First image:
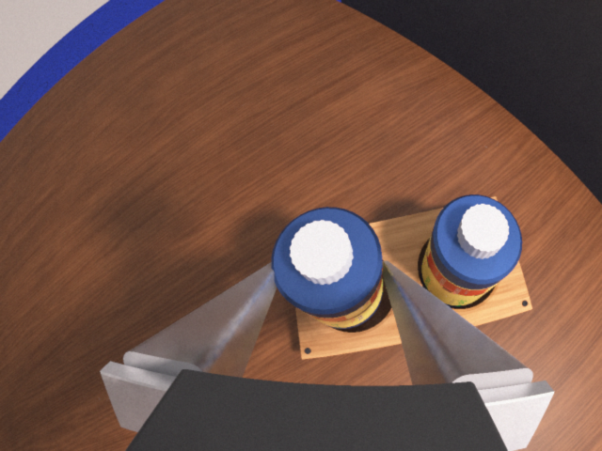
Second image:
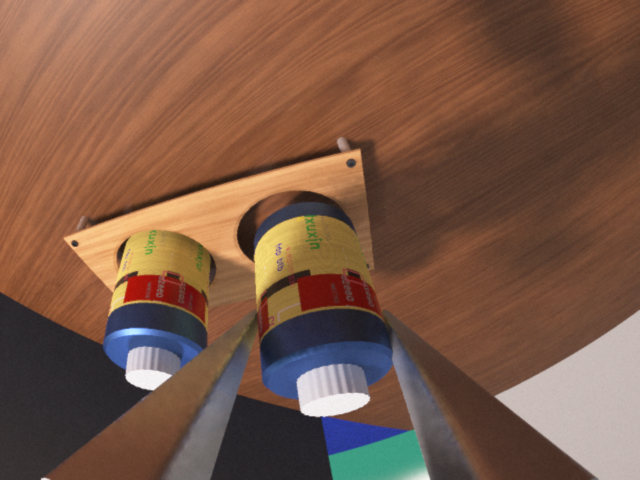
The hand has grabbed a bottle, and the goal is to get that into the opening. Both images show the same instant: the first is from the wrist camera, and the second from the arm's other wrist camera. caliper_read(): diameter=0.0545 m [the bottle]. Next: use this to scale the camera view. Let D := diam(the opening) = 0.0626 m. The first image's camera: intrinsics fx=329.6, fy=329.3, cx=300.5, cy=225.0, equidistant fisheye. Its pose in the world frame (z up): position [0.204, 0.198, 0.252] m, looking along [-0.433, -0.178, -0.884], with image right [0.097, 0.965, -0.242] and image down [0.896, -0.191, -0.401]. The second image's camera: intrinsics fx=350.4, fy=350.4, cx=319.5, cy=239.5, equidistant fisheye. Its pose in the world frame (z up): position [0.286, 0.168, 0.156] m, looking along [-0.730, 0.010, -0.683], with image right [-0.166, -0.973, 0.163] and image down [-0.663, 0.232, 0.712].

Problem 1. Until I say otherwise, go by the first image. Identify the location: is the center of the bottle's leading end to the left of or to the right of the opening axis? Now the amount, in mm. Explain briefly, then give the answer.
Leading end at [343, 290], opening at [352, 289]
Gap along the axis ≈ 5.4 mm
Pushed straight in, it lands at [344, 292]
Its miss has a component of 8.1 px left
Scale that way ≈ 1.39 px/mm
Offset = 8.1 / 1.39 = 5.8 mm
Final answer: left, 5.8 mm

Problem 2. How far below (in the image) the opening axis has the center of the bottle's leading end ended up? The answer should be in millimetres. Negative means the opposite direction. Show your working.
Leading end at [343, 290], opening at [352, 289]
Gap along the axis ≈ 5.4 mm
Pushed straight in, it lands at [344, 292]
Its miss has a component of 2.4 px toward the bottom of the picture
Scale that way ≈ 1.35 px/mm
Offset = 2.4 / 1.35 = 1.8 mm
Final answer: 1.8
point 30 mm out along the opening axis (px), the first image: [347, 278]
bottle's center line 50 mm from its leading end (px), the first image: [333, 272]
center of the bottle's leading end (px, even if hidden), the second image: [304, 239]
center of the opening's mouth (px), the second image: [293, 236]
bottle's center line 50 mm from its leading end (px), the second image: [319, 317]
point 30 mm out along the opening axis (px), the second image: [300, 279]
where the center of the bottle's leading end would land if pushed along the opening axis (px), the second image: [303, 232]
